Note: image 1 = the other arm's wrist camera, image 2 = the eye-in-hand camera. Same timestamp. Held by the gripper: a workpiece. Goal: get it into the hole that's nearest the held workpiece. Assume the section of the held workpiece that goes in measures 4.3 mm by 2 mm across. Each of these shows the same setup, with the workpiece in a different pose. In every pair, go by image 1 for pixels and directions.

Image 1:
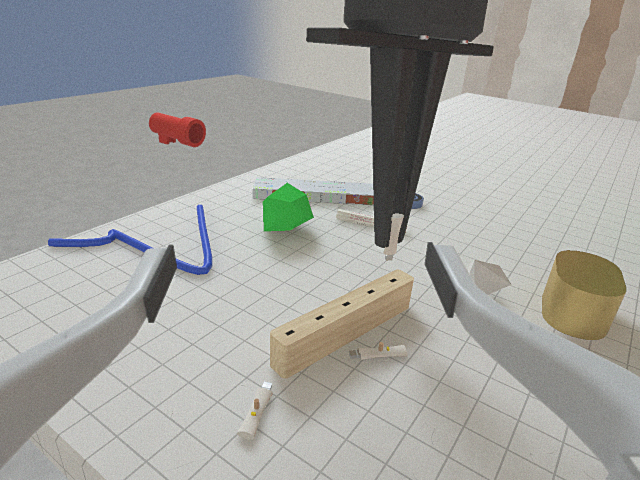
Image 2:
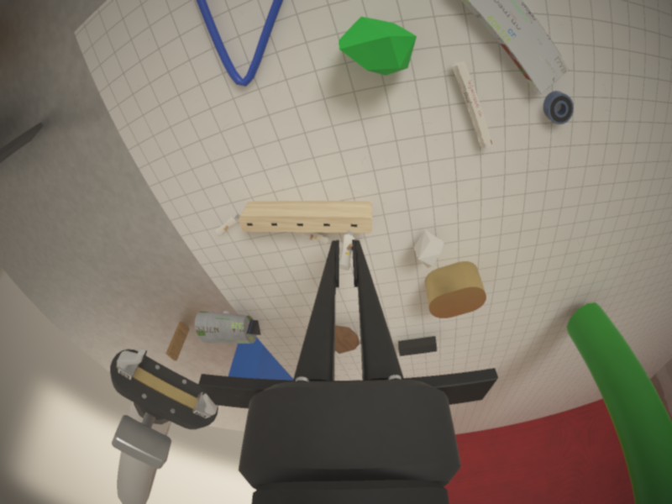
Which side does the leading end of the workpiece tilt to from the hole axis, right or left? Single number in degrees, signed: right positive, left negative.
-2
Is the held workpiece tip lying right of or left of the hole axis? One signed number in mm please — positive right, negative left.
-4.9
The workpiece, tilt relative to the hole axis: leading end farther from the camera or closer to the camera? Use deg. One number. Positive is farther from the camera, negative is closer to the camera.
8
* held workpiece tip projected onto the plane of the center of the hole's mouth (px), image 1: (385, 278)

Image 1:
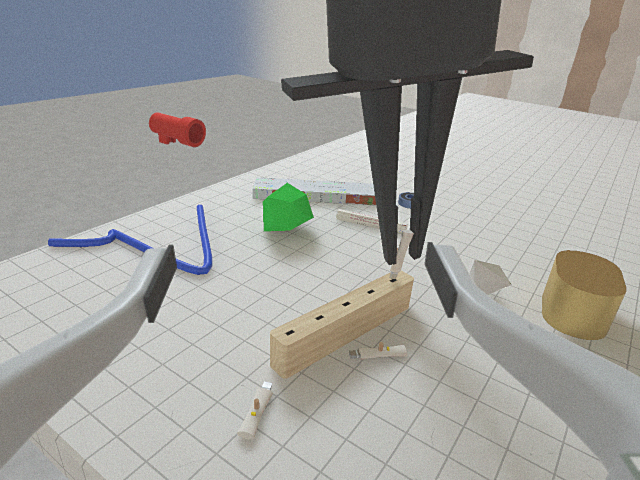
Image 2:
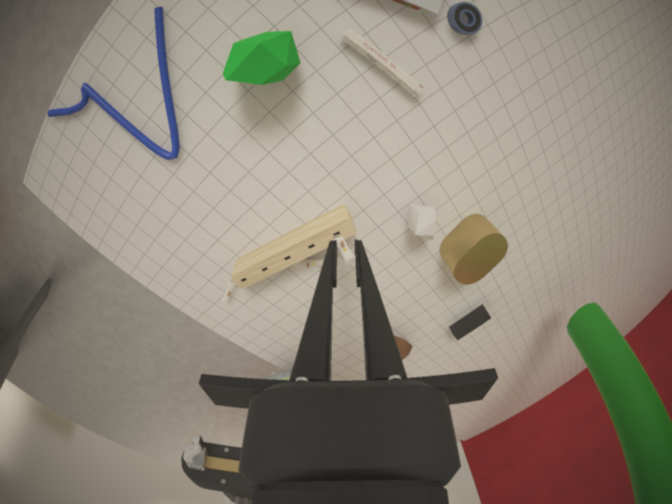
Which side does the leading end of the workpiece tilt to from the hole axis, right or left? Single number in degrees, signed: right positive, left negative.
-9
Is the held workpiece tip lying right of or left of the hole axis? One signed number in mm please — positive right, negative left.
-0.6
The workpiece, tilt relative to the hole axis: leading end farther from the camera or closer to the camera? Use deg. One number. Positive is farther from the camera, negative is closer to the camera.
-7
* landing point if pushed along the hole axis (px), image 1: (392, 281)

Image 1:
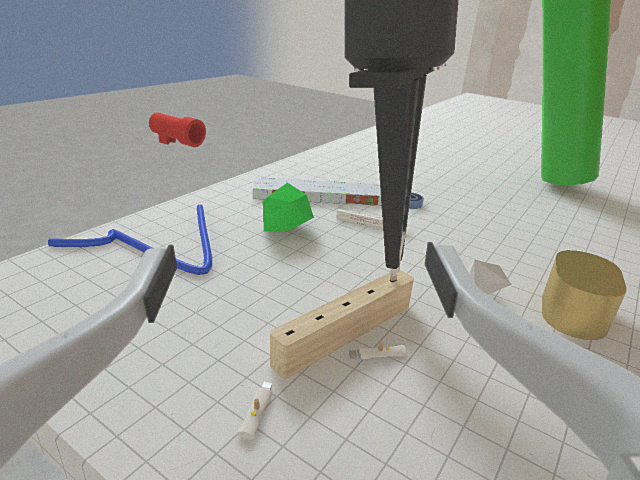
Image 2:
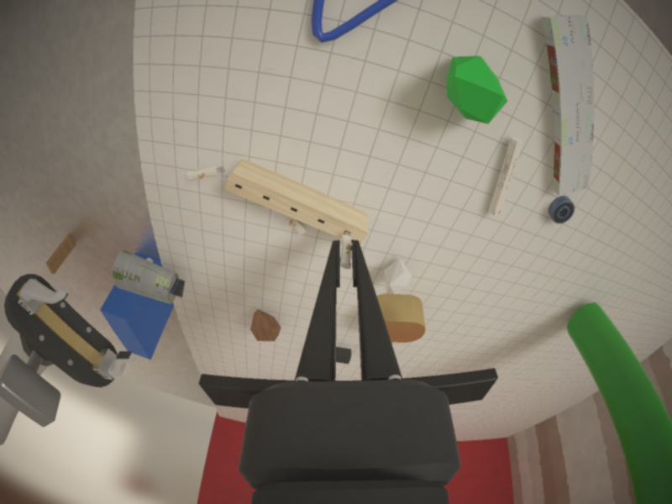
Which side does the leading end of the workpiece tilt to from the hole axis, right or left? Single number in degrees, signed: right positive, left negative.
0
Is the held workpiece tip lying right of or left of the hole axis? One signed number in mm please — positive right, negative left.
-0.1
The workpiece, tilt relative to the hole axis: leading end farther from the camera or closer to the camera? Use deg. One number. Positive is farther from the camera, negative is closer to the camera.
0
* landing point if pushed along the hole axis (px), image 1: (393, 280)
